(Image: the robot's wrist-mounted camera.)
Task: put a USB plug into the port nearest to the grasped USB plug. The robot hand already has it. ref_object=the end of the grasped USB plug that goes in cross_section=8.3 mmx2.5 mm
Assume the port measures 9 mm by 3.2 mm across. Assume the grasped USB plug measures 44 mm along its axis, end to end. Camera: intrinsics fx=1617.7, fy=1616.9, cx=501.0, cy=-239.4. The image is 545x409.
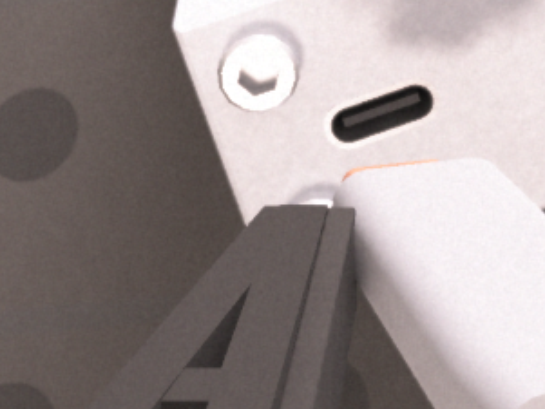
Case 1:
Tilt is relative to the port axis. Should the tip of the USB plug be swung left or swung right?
It should be swung right.
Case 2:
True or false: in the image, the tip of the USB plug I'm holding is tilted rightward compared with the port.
False
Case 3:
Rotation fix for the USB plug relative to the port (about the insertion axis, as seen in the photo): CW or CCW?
CCW
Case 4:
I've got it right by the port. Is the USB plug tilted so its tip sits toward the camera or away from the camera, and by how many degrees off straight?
Tip away from the camera, 3.8°
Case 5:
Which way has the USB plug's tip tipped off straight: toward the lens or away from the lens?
Away from the lens, by 3.8°.
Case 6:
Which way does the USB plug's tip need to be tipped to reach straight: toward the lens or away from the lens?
Toward the lens, by 3.8°.
